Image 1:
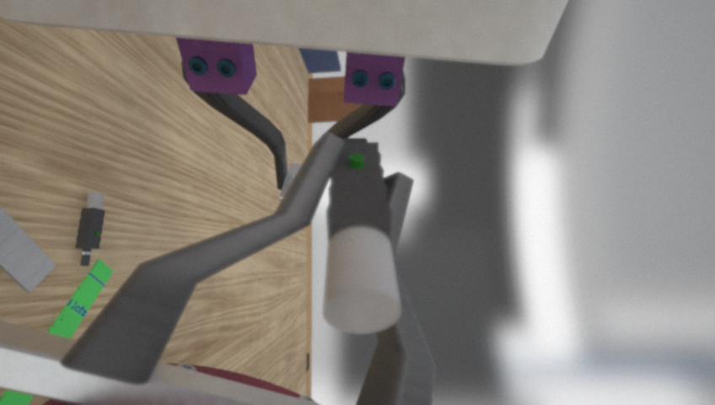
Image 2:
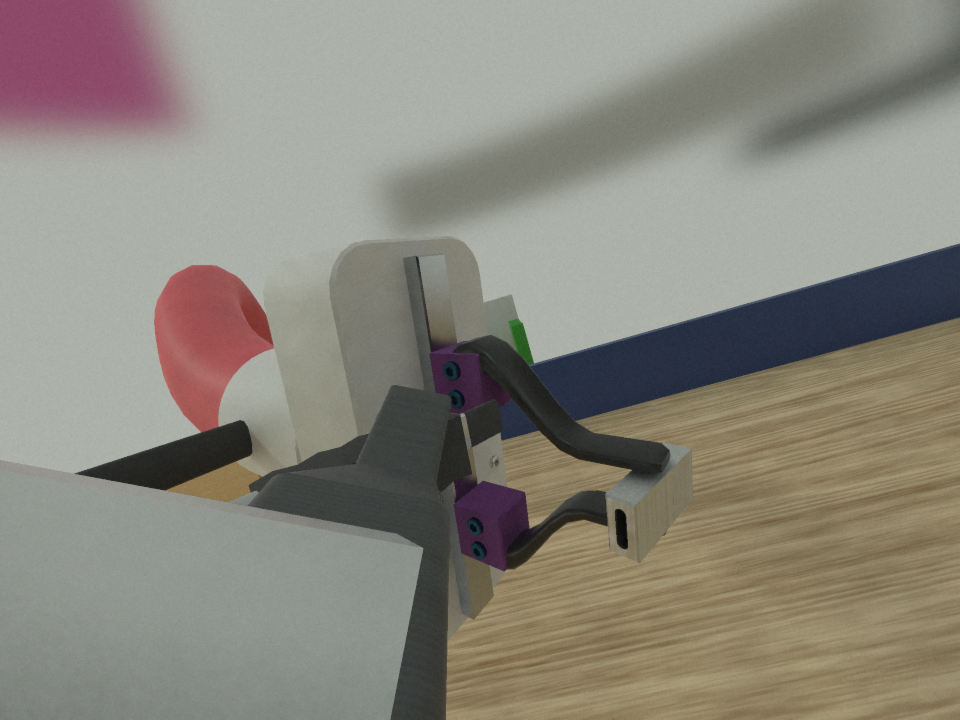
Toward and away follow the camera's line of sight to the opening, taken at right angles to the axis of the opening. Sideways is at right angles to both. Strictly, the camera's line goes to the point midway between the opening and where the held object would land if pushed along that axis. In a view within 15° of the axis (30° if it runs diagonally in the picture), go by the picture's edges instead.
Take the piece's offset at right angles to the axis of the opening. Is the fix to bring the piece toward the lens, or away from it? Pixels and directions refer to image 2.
Toward the lens, 9.0 mm.
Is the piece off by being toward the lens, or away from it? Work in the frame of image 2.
Away from the lens, 9.0 mm.
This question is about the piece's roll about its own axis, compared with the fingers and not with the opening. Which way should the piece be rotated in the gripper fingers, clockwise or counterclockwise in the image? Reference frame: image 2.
Clockwise
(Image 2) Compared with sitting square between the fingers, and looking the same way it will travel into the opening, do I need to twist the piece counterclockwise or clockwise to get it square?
clockwise
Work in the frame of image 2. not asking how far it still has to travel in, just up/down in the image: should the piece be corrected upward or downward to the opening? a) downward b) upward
a
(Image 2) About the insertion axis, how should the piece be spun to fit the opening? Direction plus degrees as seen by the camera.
CW 5°
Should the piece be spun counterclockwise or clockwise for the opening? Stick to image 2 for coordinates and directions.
Clockwise
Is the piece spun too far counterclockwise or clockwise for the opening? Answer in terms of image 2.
Counterclockwise
